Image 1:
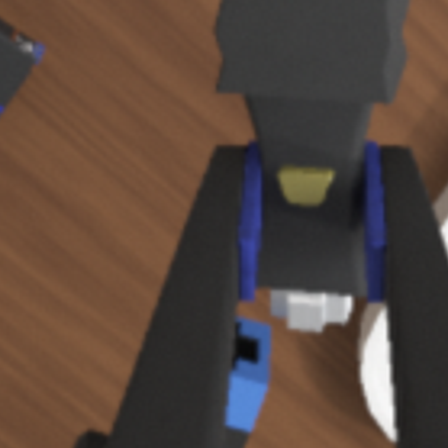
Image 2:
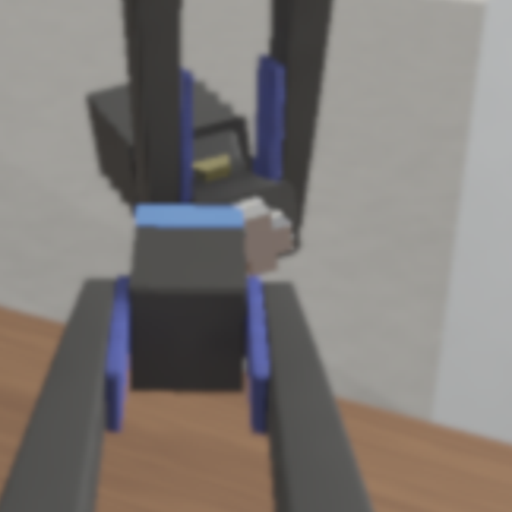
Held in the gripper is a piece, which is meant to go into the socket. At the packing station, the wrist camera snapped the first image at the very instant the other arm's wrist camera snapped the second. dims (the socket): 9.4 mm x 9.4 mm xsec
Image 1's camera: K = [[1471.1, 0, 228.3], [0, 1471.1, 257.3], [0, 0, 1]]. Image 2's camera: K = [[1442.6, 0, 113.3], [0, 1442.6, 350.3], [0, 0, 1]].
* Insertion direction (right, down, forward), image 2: [-0.05, 0.45, -0.89]
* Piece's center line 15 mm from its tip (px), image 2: [222, 204]
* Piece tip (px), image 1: [311, 311]
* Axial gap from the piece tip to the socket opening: 6 mm

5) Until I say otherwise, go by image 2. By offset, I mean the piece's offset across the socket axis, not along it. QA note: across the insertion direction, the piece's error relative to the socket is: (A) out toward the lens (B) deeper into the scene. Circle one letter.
B

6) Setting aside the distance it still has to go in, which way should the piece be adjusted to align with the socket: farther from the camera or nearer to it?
Nearer
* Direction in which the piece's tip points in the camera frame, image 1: [0.02, 0.88, 0.47]
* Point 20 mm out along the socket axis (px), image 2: [189, 196]
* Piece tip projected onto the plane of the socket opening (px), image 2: [263, 264]

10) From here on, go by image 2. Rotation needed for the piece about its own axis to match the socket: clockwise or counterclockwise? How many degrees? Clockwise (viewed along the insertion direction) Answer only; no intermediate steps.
10° counterclockwise

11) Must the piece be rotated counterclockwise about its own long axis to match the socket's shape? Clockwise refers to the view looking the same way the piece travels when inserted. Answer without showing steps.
Yes
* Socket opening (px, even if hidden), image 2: [188, 254]

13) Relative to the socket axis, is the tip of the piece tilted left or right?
Right

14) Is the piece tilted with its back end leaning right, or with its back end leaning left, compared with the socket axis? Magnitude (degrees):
18° left
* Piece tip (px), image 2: [261, 245]
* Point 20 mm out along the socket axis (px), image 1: [271, 181]
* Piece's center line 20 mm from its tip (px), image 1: [313, 142]
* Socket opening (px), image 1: [215, 339]

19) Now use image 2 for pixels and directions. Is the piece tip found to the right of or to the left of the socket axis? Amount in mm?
9 mm right

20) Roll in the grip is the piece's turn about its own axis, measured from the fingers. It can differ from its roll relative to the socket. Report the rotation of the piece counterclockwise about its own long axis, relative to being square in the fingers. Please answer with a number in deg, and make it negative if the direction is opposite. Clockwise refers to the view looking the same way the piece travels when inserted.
-10
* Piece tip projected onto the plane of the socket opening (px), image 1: [294, 356]
